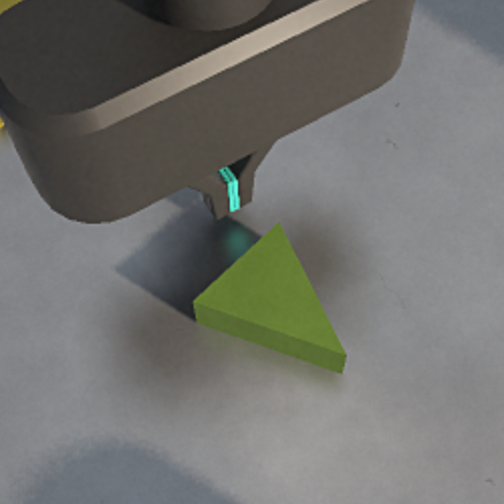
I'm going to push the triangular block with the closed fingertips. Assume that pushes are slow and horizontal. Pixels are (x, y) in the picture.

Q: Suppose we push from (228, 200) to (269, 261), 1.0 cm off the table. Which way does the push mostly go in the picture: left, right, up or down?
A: down

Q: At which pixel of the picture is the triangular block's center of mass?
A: (272, 302)

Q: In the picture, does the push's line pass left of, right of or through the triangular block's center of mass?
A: Right of it

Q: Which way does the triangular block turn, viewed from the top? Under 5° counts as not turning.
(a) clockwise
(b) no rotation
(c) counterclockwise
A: a
